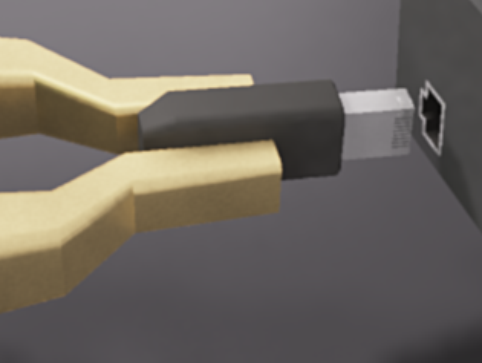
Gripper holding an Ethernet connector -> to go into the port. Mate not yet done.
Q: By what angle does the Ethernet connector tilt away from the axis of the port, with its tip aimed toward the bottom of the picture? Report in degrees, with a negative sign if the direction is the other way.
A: 8
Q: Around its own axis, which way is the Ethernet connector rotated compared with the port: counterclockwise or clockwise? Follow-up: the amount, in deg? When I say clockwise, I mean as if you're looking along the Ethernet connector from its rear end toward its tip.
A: 0°
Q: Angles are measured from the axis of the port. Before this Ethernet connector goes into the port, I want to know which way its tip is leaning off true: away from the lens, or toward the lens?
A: Toward the lens
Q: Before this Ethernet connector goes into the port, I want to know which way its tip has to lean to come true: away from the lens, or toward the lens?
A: Away from the lens
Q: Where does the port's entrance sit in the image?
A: (433, 119)
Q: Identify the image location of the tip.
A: (407, 121)
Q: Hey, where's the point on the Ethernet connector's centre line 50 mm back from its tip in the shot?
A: (158, 142)
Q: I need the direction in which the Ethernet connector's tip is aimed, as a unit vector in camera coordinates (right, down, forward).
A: [0.94, -0.12, 0.31]
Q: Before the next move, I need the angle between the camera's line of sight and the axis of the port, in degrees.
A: 68°
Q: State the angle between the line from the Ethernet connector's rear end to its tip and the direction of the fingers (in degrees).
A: 0°
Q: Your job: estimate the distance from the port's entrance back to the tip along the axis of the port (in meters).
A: 0.0059 m
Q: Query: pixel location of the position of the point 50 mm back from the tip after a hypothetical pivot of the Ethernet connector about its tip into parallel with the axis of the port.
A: (168, 178)
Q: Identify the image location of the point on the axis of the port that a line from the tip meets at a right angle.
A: (407, 125)
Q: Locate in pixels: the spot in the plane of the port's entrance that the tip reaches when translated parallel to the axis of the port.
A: (433, 115)
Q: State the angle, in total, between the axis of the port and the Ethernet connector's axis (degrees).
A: 9°
